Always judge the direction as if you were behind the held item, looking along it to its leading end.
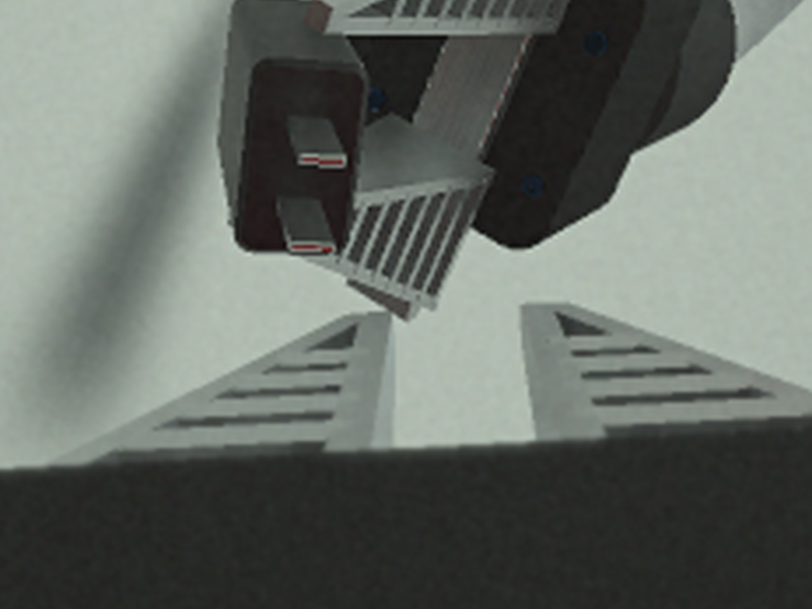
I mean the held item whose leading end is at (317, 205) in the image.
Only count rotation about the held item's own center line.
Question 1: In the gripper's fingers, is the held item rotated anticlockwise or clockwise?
clockwise
